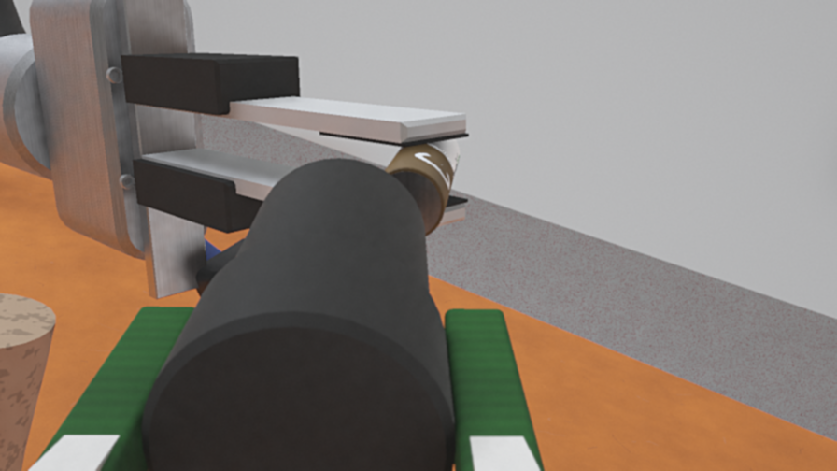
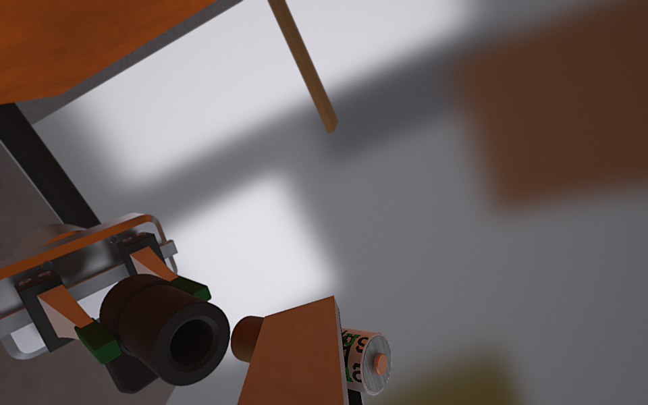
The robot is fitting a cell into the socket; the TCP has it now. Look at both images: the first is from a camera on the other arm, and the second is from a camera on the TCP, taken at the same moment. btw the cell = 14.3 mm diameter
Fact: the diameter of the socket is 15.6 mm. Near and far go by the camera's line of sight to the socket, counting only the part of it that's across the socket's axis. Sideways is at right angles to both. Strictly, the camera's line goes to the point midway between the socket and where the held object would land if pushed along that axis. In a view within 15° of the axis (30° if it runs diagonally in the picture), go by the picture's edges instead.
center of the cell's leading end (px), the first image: (406, 205)
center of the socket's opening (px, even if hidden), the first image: (341, 238)
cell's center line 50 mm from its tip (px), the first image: (431, 153)
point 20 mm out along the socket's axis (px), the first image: (349, 197)
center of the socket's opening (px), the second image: (194, 343)
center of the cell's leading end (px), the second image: (247, 337)
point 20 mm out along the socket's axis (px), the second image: (225, 362)
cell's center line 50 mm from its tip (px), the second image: (378, 363)
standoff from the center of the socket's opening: 16.5 mm
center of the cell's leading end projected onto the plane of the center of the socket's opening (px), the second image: (221, 325)
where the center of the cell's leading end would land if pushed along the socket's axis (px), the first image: (407, 239)

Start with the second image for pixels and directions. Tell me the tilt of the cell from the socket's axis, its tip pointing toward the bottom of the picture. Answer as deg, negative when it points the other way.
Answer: 9

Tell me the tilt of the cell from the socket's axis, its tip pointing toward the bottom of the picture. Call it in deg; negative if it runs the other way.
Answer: 9

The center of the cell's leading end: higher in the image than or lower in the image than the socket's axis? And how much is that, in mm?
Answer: higher, 9.4 mm

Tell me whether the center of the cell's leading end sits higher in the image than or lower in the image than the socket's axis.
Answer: higher

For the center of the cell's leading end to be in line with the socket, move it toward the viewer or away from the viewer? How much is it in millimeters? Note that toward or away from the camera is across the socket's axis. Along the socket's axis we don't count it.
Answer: toward, 5.7 mm

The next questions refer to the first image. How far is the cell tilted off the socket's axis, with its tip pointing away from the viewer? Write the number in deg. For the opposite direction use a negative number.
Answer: -4
